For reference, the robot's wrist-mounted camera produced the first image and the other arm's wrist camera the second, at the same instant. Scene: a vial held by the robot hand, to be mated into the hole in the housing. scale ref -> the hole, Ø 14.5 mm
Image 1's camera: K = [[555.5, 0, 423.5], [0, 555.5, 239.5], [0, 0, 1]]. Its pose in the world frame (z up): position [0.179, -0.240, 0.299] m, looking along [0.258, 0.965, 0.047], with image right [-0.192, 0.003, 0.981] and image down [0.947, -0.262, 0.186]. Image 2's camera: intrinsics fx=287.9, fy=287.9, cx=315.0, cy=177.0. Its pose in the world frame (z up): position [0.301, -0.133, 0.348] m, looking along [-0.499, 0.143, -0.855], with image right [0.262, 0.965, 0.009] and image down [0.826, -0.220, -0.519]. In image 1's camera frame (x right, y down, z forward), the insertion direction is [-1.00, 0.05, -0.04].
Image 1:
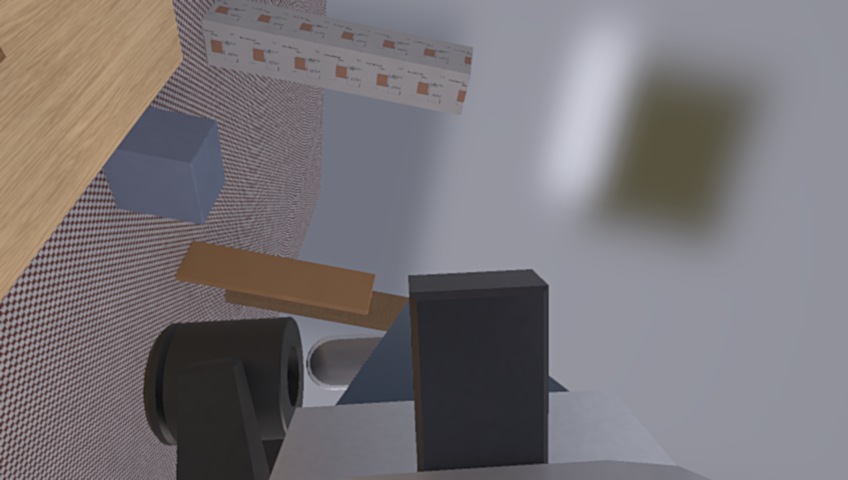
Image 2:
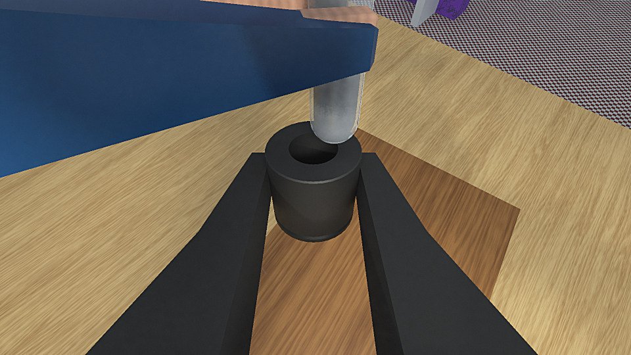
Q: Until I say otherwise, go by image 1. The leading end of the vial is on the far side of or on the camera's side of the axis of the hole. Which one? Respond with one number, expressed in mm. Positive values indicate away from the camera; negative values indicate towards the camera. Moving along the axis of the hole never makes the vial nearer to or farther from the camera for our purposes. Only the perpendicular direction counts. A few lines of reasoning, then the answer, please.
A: Image 1: tip at [307, 363], hole at [293, 375]
Image 2: tip at [333, 138], hole at [313, 147]
Let g be the gap along the axis, d the offset away from image 1's camera, and s the offset downward in image 1
s ≈ -2.7 mm
In image 1 it looks 3.3 mm out along the axis: 0.98 g + 0.2 d = 3.3
In image 2 it looks 5.8 mm across the axis (right is positive): 0.97 d - 0.23 s = 5.8
Solving: g = 2.3 mm, d = 5.3 mm
Answer: 5.3
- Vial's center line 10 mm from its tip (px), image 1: [346, 361]
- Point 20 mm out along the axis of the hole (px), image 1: [376, 370]
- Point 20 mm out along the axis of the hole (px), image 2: [313, 83]
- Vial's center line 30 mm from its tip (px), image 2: [339, 27]
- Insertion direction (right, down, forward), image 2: [0.00, 0.70, 0.71]
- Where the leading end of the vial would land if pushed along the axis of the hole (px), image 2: [332, 144]
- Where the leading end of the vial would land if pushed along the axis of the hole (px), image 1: [297, 364]

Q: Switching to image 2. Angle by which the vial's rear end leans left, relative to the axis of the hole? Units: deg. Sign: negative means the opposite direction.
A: 0
